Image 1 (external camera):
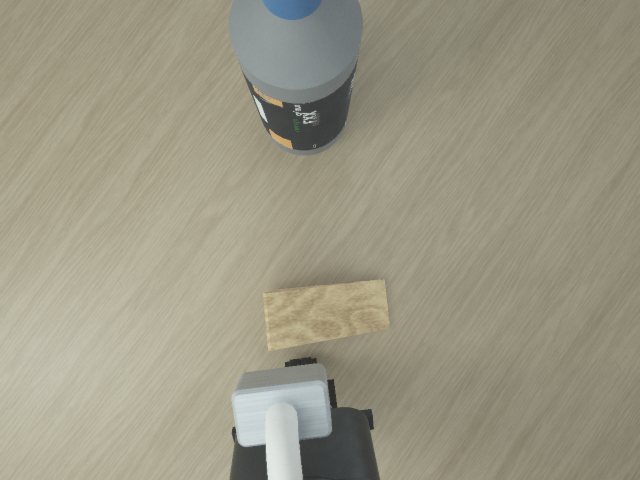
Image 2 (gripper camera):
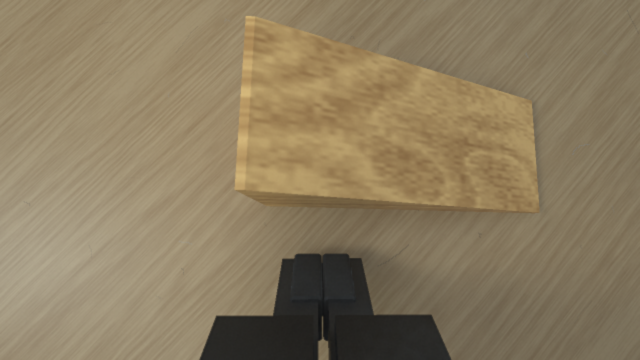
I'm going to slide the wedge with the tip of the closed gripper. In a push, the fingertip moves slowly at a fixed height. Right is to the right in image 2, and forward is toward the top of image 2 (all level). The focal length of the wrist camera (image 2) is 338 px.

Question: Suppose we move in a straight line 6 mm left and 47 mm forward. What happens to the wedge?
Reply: It slides, and turns clockwise by about 35° (seen from above).
